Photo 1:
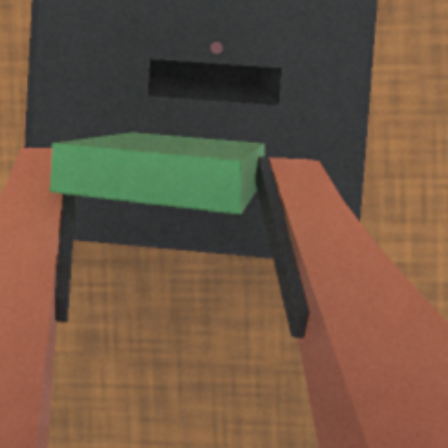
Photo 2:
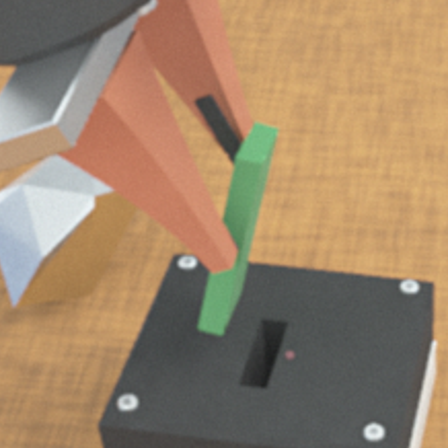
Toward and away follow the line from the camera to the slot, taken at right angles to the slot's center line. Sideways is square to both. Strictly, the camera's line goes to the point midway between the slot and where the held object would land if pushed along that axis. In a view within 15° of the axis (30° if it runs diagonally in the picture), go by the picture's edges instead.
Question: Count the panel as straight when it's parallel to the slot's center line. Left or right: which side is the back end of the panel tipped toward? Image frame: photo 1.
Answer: Left

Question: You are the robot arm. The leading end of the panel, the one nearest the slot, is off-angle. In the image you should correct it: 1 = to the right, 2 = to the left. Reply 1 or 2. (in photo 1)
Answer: 2

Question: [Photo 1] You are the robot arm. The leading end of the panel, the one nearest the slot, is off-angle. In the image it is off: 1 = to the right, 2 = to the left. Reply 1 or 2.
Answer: 1

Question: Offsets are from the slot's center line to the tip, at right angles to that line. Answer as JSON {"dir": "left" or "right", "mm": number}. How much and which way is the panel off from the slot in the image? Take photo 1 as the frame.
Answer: {"dir": "left", "mm": 8}

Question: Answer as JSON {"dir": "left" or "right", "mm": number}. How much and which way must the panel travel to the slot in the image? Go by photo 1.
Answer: {"dir": "right", "mm": 8}

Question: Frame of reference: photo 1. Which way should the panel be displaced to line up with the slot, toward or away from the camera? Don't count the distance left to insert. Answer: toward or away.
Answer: toward

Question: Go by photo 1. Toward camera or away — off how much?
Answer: 8 mm away from the camera.

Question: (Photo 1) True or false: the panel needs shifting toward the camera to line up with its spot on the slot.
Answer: True

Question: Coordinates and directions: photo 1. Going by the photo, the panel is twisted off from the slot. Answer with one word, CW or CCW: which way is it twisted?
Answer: CCW

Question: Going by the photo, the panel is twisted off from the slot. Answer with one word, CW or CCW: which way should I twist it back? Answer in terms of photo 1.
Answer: CW

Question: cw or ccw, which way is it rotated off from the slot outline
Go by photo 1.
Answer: ccw

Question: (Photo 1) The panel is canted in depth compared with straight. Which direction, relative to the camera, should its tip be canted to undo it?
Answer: Toward the camera

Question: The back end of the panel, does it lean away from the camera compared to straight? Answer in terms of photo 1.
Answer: No

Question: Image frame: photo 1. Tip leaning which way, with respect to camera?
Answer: Away from the camera.
